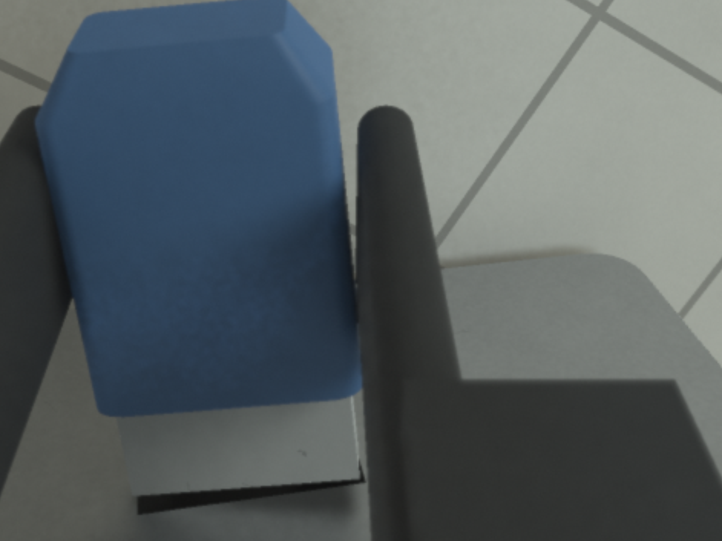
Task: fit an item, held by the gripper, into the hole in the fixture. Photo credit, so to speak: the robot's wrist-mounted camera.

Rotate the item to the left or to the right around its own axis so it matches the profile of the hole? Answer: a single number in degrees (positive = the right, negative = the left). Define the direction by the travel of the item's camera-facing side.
10
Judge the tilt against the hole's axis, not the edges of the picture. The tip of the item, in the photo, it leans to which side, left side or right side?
right
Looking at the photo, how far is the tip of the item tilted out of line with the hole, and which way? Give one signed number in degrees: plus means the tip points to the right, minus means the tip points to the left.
6°
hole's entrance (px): (248,467)
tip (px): (248,458)
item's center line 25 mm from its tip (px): (217,262)
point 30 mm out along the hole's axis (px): (242,227)
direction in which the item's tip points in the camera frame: [0.10, 0.93, 0.36]
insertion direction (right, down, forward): [0.00, 0.94, 0.35]
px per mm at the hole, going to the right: 9.3
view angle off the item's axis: 47°
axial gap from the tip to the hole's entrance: 1.3 mm
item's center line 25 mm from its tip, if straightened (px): (242,259)
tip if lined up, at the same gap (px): (248,458)
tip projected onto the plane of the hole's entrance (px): (248,468)
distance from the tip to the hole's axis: 0.1 mm
